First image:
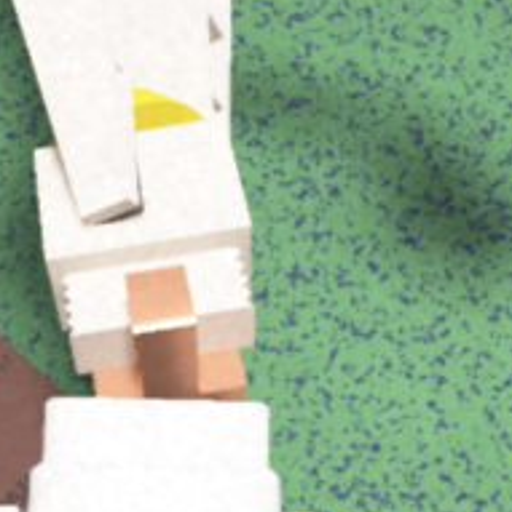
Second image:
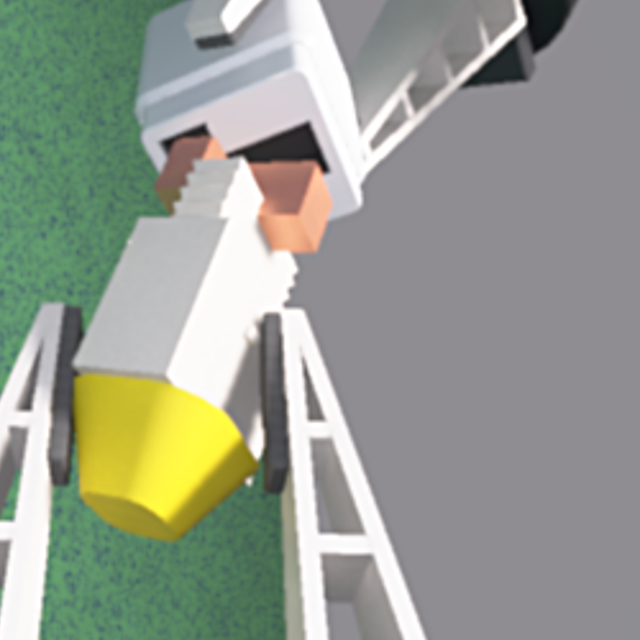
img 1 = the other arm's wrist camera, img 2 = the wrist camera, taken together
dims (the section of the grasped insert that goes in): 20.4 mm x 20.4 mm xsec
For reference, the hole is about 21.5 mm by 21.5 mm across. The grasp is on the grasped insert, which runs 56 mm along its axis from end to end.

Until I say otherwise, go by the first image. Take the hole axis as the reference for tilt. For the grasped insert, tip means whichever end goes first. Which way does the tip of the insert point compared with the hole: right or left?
Right
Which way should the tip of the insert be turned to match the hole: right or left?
Left
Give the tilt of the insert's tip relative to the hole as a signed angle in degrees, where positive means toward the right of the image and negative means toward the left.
+9°
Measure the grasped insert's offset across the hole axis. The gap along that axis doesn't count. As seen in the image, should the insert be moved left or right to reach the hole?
Left
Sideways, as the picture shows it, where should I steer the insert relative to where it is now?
Further left
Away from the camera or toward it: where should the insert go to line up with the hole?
Away from it
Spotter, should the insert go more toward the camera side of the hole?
No
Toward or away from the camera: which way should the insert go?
Away from the camera
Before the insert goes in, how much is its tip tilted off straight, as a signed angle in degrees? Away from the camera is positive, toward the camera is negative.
-24°
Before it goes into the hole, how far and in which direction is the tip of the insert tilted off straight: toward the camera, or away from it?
24° toward the camera
